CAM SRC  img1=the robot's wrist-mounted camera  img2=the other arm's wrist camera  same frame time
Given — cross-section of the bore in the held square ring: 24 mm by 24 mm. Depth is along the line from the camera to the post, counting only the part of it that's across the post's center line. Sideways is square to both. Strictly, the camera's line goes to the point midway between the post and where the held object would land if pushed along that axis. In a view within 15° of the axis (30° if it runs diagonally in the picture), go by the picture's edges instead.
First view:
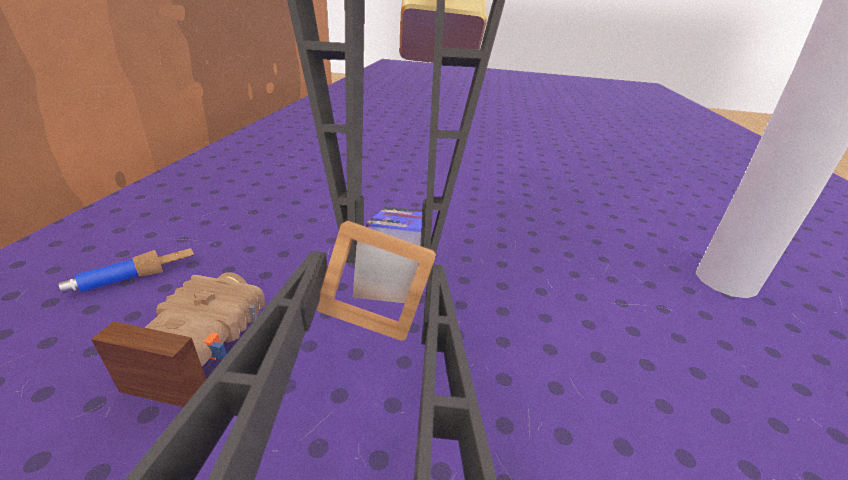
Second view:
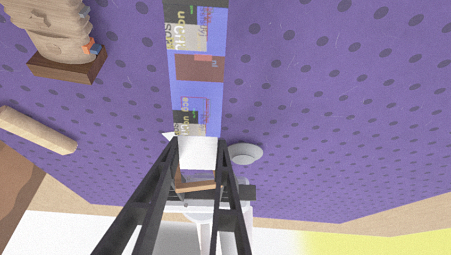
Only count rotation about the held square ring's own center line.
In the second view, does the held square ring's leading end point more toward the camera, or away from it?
toward
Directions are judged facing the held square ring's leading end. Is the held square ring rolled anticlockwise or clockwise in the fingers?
anticlockwise
